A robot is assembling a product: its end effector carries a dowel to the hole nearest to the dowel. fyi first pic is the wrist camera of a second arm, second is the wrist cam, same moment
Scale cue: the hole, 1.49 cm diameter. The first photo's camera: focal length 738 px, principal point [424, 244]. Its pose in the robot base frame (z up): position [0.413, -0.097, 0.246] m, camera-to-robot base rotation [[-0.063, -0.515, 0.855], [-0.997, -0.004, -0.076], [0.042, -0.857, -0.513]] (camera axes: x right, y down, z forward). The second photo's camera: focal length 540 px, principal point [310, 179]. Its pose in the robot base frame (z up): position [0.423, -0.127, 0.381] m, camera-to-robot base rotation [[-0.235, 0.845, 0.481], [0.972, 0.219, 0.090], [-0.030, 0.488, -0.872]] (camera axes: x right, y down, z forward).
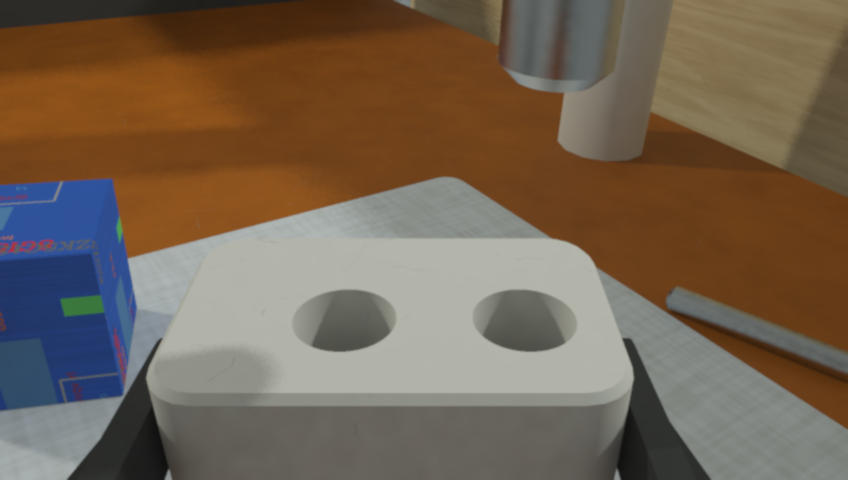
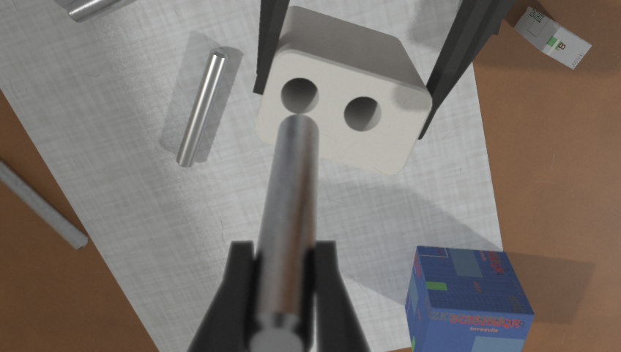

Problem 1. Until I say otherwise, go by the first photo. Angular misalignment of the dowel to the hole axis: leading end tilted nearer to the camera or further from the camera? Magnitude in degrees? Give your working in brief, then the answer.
If it were straight, the dowel would be seen about 72° from end-on
It's seen about 73° from end-on
Its rear end leans 73 - 72 = 1° further from the camera, so its leading end points nearer to the camera
Answer: 1° nearer

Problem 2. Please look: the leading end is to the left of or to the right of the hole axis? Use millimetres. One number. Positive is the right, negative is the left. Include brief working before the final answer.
Leading end at [553, 79], hole at [524, 318]
Gap along the axis ≈ 35.9 mm
Pushed straight in, it lands at [530, 327]
Its miss has a component of 6.9 px to the right
Scale that way ≈ 7.12 px/mm
Offset = 6.9 / 7.12 = 1.0 mm
Answer: 1.0

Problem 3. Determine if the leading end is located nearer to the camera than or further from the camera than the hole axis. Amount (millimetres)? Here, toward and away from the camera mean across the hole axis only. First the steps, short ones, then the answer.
The first photo: leading end at [553, 79], hole at [524, 318]
The second photo: leading end at [298, 130], hole at [299, 96]
Let g be the gap along the axis, d the offset away from the first photo's camera, and s the offset to the right in the first photo
s ≈ 1.0 mm
In the first photo it looks 27.9 mm out along the axis: 0.81 g + 0.59 d = 27.9
In the second photo it looks 11.1 mm out along the axis: 0.36 g + 0.84 d - 0.4 s = 11.1
Solving: g = 35.6 mm, d = -1.6 mm
Answer: 1.6 mm nearer

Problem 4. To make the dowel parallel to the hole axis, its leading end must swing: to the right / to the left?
Right
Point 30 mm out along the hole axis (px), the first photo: [541, 121]
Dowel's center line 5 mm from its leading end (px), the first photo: [558, 36]
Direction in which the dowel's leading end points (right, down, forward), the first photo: [-0.03, 0.86, 0.50]
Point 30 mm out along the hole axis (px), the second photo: [299, 128]
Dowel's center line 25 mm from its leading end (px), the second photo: [295, 167]
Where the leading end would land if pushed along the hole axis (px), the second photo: [299, 91]

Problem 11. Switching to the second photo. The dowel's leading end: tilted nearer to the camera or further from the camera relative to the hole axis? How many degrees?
0°

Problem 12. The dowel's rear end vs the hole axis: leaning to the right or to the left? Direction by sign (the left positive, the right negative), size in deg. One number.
2

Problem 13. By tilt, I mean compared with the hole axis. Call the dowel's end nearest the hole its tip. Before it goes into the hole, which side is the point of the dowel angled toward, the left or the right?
It's angled toward the right.
